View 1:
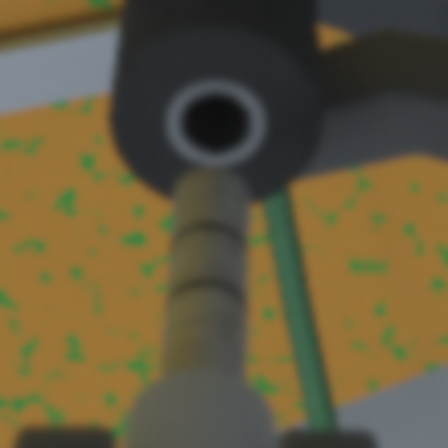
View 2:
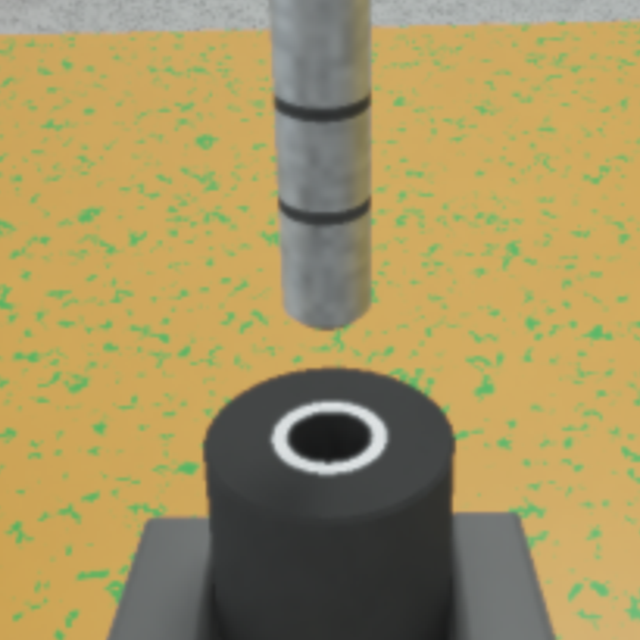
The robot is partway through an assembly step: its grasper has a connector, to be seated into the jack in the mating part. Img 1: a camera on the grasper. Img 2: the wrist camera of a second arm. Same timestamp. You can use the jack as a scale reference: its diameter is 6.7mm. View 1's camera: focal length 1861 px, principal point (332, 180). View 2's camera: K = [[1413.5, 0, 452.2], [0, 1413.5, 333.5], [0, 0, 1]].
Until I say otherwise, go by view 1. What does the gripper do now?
It's lined up and straight, so push it straight in.
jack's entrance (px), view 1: (215, 123)
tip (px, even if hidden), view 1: (212, 193)
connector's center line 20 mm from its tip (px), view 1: (205, 340)
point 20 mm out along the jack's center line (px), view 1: (210, 253)
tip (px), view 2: (327, 313)
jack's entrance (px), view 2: (329, 437)
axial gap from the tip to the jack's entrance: 1.12 cm
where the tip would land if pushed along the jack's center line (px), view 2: (330, 436)
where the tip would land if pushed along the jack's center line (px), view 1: (215, 123)
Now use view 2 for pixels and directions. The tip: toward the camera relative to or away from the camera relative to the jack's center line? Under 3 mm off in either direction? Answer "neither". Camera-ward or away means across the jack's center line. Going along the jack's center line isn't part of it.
neither
